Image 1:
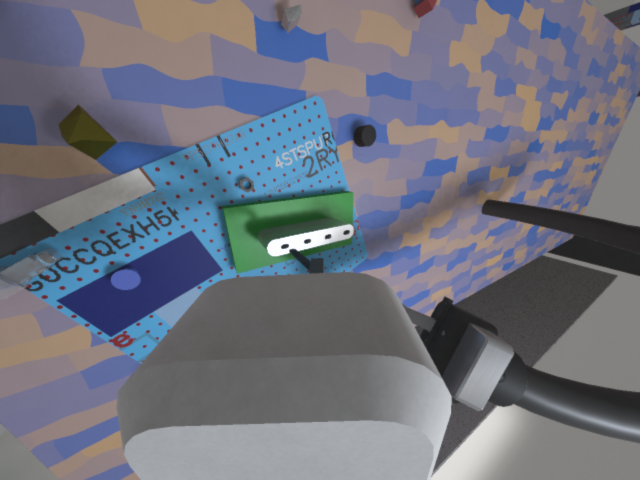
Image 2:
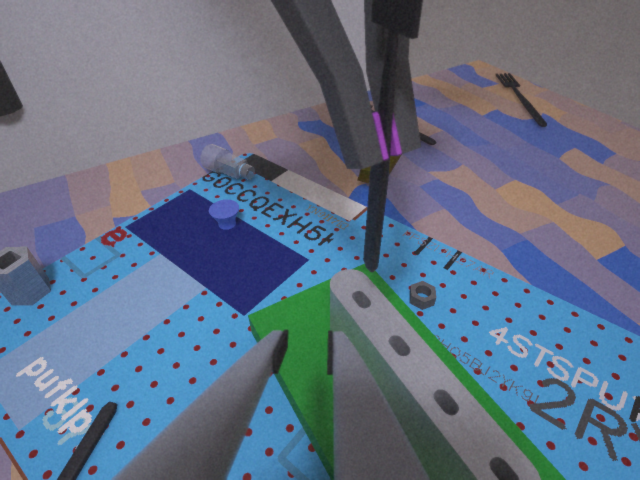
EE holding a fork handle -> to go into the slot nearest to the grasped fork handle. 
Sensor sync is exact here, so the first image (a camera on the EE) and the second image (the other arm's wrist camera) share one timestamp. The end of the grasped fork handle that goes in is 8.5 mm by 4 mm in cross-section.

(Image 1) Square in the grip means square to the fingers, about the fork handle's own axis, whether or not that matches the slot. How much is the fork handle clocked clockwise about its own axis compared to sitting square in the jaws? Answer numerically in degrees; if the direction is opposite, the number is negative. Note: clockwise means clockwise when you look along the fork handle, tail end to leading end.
0
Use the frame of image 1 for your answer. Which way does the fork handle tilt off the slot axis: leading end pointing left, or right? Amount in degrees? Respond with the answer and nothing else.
0°
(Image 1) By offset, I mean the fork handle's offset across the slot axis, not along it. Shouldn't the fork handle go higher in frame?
No
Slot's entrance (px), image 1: (285,246)
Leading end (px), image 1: (291,249)
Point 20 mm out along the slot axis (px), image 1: (291,252)
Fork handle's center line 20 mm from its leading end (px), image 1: (298,256)
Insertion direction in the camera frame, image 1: [-0.49, -0.33, 0.81]
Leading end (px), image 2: (370,268)
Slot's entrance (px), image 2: (361,299)
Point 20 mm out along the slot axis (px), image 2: (363,271)
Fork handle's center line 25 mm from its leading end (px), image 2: (374,226)
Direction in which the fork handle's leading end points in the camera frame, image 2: [0.02, 0.72, 0.70]
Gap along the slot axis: 0.0200 m
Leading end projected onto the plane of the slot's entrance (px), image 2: (367,297)
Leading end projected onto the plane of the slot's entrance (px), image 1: (284,243)
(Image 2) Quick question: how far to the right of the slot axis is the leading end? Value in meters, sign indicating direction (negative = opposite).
0.0027
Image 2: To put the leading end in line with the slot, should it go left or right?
Left
